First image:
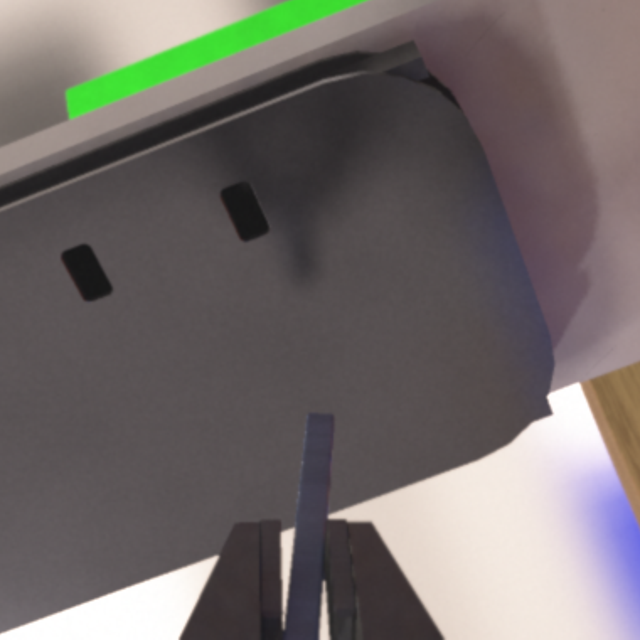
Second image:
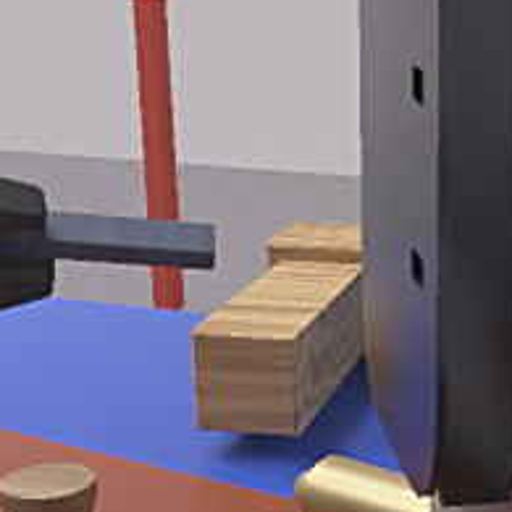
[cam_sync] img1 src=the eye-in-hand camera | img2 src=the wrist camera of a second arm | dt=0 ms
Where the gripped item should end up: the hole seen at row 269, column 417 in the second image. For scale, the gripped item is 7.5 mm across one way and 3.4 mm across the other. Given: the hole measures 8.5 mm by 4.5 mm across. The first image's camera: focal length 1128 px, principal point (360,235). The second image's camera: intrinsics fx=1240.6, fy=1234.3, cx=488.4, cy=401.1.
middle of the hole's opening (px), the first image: (245,211)
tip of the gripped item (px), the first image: (319,437)
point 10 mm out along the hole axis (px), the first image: (244,240)
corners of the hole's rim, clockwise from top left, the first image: (218,191), (248,179), (272,232), (242,243)
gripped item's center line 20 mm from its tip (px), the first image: (310,547)
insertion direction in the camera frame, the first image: [-0.08, -0.39, 0.92]
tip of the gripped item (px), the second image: (214,247)
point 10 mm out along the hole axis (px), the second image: (342,272)
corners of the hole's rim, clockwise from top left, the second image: (411,246), (423,260), (423,293), (411,278)
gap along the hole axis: 25.8 mm
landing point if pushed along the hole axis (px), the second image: (389,242)
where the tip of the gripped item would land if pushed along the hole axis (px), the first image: (312,339)
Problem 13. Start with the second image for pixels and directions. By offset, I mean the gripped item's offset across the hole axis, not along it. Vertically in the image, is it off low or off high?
High
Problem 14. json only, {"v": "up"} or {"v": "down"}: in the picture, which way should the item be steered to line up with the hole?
{"v": "down"}
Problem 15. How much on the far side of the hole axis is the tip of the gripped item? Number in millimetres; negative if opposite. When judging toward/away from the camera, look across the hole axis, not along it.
21.9
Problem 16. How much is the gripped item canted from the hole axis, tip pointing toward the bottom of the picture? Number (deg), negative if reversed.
6.2
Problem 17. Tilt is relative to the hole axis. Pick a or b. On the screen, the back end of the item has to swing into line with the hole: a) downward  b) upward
a
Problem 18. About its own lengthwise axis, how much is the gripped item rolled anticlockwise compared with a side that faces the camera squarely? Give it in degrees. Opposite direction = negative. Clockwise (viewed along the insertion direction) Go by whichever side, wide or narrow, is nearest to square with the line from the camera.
-35.8
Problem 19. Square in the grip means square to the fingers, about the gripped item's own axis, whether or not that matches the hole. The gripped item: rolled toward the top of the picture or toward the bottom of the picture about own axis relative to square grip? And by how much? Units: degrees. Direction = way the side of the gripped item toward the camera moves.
0.2° up
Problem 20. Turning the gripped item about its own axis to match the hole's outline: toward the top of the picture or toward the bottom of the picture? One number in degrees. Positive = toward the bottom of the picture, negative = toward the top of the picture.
-23.9
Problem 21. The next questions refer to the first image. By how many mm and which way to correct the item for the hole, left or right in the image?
8.9 mm left
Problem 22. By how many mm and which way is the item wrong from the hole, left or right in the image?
8.9 mm right
